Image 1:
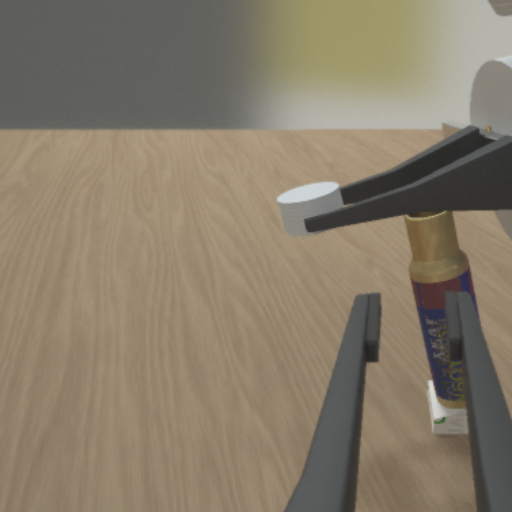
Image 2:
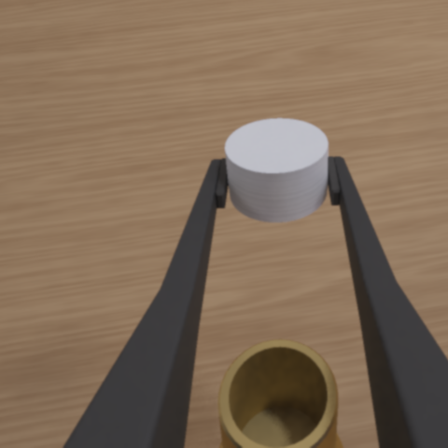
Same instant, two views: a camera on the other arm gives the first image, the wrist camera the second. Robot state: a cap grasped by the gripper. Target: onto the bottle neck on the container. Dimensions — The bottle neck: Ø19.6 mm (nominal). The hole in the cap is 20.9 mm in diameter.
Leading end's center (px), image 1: [316, 224]
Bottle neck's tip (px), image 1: [427, 211]
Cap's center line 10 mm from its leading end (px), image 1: [310, 200]
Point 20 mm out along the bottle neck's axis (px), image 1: [417, 163]
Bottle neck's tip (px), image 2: [278, 392]
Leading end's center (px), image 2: [278, 190]
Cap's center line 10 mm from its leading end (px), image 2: [277, 155]
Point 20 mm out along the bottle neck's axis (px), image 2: [275, 304]
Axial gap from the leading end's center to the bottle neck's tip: 6.7 mm
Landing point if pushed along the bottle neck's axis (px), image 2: [279, 212]
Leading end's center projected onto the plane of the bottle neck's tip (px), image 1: [320, 241]

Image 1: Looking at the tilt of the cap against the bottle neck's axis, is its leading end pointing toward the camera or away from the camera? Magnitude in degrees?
Away, 1 degree

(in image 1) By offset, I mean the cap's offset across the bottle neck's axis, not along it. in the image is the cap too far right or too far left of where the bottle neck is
too far left

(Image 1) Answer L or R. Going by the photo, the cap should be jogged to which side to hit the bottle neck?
R

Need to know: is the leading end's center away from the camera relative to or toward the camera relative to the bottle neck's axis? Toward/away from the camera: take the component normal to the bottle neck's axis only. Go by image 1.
Toward

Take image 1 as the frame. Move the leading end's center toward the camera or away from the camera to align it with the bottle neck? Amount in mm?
Away, 6.8 mm
